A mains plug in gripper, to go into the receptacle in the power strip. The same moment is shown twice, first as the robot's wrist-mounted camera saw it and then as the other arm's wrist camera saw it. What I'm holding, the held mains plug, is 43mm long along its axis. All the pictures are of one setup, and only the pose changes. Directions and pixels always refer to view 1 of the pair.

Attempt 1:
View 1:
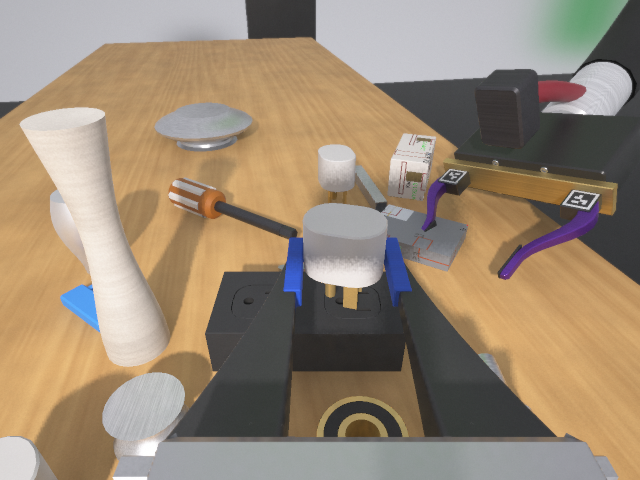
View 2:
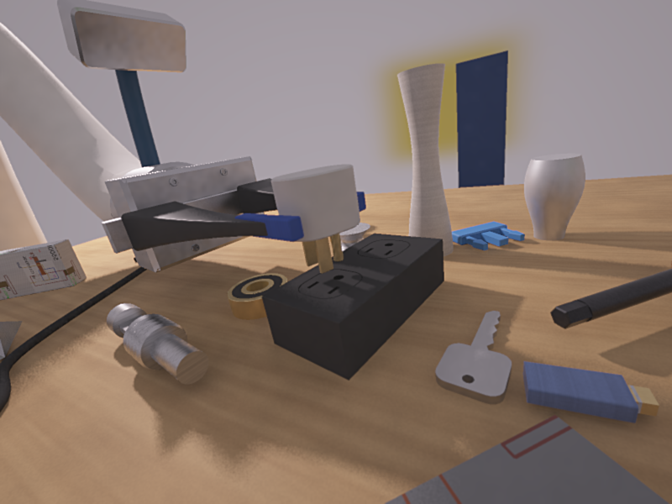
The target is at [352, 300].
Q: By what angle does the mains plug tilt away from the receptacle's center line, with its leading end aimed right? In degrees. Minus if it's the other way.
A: 0
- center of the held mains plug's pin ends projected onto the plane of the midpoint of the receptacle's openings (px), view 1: [341, 307]
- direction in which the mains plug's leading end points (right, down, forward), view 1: [0.00, 0.84, 0.55]

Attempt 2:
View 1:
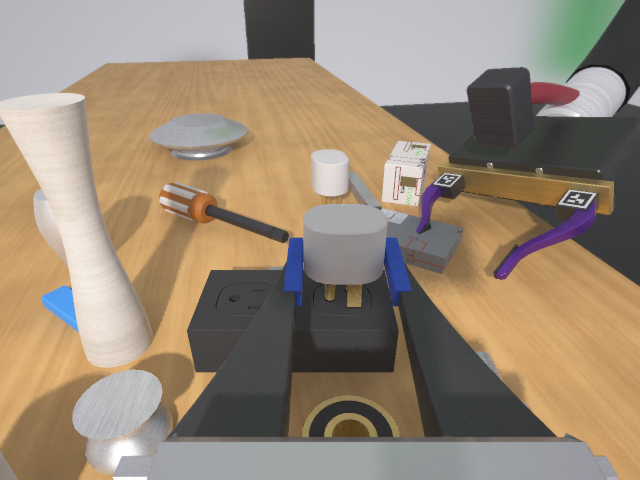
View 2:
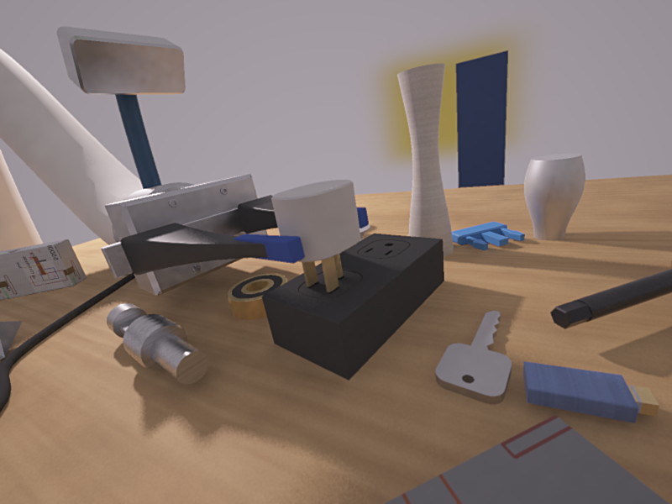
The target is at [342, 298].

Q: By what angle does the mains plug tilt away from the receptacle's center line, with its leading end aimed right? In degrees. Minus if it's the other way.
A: 0
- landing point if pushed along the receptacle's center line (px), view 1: [342, 298]
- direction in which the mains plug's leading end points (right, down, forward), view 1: [0.00, 0.86, 0.50]

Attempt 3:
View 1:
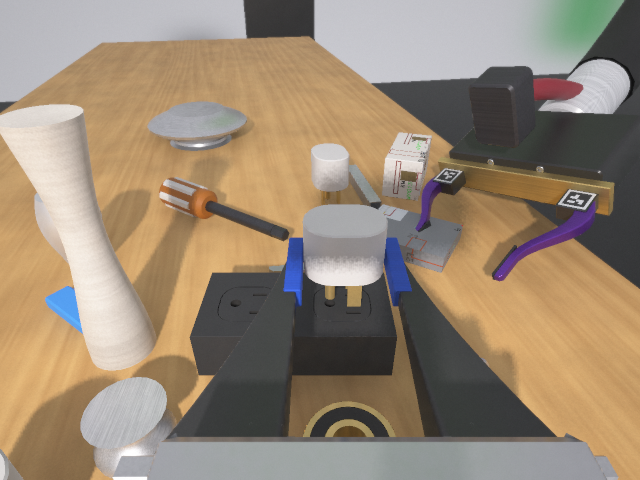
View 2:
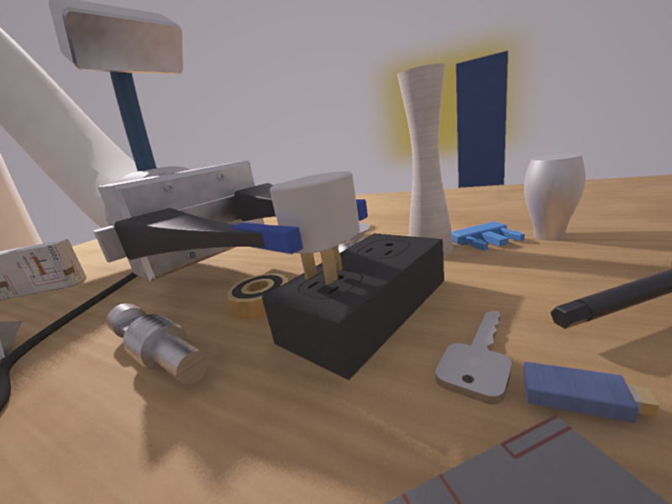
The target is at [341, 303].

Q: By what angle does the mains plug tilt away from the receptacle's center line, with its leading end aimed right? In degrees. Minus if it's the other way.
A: 0
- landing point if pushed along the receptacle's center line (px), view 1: [341, 303]
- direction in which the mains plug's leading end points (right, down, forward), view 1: [0.00, 0.84, 0.55]

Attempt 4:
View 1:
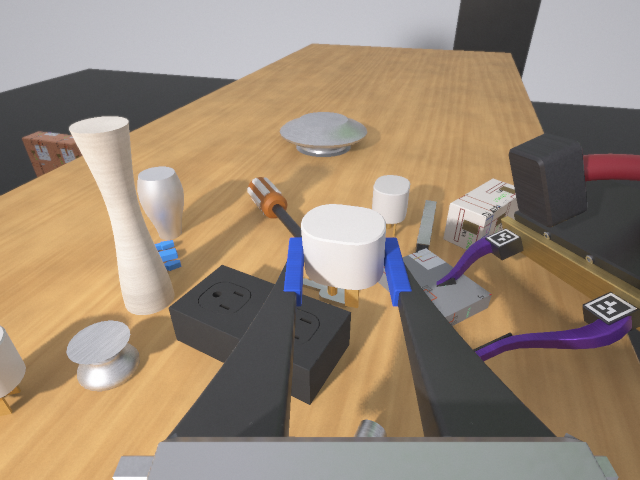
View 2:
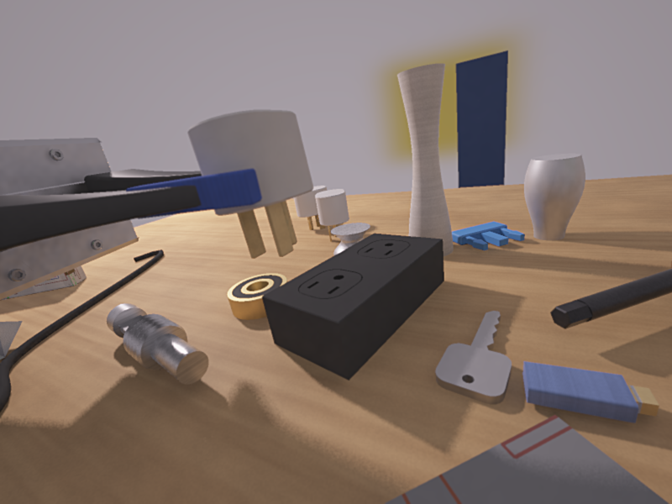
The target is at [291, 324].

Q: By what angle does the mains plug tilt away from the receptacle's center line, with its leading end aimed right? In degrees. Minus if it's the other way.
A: +3
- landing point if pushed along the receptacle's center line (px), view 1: [342, 335]
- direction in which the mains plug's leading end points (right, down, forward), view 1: [0.05, 0.79, 0.61]

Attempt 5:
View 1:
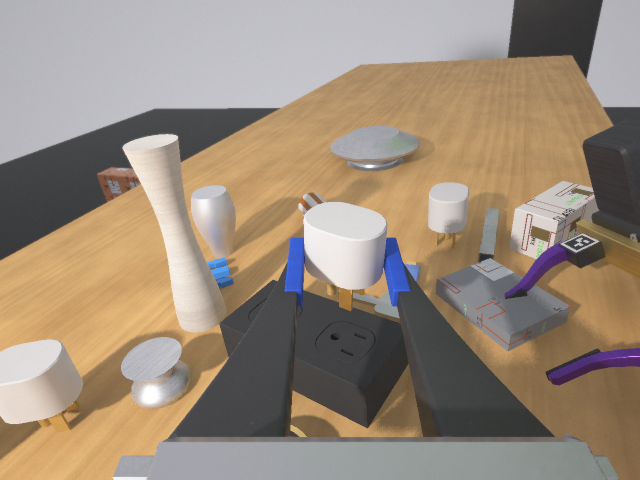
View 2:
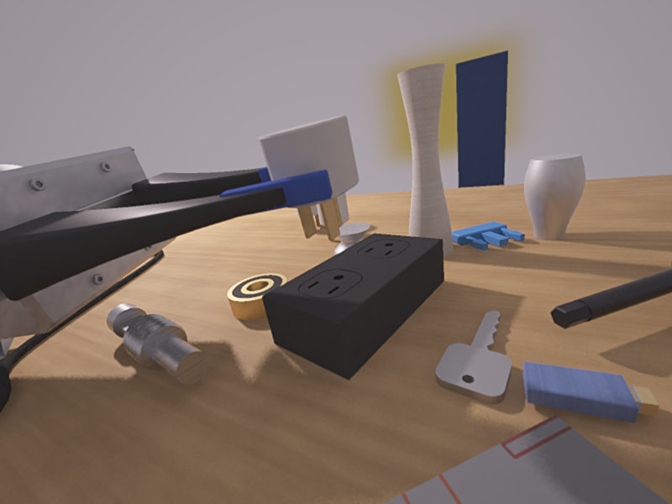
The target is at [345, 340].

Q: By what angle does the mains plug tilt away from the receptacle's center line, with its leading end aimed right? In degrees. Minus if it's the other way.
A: -5
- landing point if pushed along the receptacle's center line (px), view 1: [345, 335]
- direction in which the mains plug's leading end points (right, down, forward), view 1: [0.00, 0.84, 0.55]
